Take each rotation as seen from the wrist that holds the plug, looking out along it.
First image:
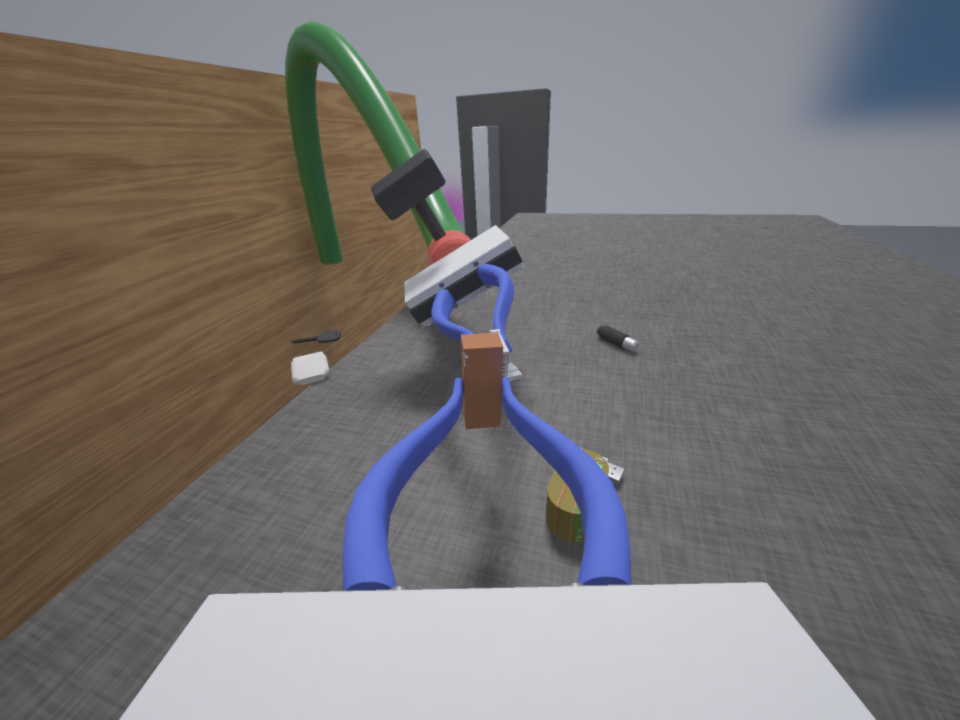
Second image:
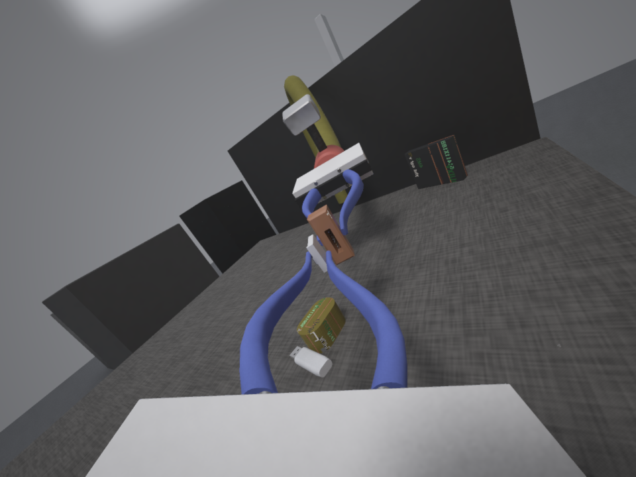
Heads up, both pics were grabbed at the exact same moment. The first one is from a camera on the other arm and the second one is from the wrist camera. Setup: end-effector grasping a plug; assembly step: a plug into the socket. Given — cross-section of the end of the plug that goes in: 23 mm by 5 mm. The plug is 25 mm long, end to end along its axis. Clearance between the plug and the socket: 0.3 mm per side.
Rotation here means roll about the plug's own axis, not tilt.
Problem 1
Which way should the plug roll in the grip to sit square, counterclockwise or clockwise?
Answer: Clockwise
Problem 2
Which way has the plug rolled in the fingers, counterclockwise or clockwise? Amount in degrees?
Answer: Counterclockwise, 30 degrees
